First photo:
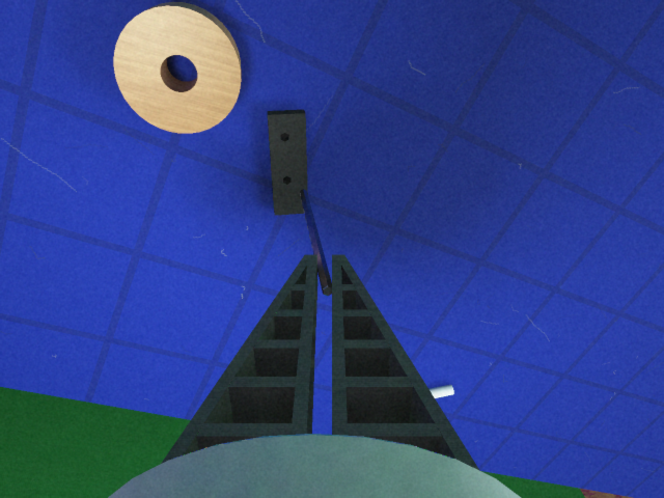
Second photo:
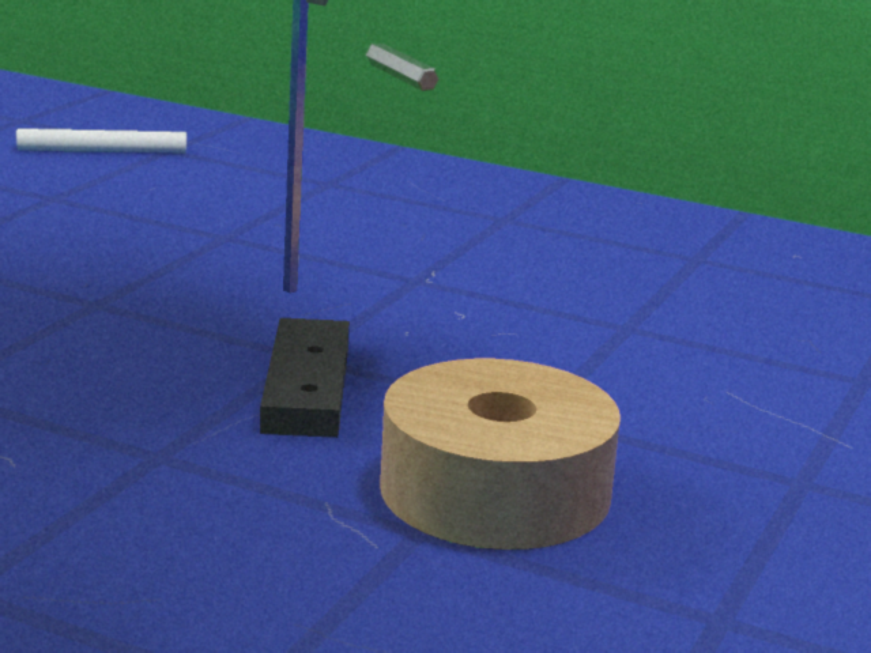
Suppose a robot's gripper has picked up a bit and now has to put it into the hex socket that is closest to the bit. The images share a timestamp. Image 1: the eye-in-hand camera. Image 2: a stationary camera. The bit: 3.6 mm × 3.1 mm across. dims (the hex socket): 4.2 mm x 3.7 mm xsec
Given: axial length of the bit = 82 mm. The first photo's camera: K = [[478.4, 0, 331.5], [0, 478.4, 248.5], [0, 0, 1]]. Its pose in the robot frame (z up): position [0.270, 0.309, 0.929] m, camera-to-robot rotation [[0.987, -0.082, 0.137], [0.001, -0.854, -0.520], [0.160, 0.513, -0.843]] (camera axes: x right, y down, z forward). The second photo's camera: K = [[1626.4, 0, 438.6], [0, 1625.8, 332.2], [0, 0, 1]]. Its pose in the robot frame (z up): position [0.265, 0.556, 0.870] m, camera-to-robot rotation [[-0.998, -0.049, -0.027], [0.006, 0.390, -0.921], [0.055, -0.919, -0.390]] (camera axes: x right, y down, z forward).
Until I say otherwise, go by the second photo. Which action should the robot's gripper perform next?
Swing the bit's rear end 4° away from the camera, pivoting on its leading end. Move the bit 6 mm right and 1 mm towards the camera. Then slide it straight in.
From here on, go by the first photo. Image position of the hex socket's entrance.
(287, 180)
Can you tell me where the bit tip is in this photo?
(303, 192)
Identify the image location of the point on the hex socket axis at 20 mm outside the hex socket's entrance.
(290, 198)
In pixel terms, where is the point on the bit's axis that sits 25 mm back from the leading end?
(308, 214)
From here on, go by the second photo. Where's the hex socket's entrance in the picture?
(315, 349)
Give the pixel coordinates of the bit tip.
(290, 290)
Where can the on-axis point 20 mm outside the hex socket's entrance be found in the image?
(317, 266)
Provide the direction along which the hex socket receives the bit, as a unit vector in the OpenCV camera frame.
[-0.06, 0.92, 0.39]
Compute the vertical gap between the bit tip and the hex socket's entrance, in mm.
14
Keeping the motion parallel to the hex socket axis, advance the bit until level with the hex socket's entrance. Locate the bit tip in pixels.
(288, 347)
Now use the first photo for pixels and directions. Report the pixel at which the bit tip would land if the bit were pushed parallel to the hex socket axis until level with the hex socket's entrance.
(299, 180)
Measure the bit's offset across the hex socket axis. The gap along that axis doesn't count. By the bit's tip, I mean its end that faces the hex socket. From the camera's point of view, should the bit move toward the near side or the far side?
Toward the near side.
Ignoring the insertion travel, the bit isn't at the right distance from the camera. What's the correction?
Bring it closer to the camera.
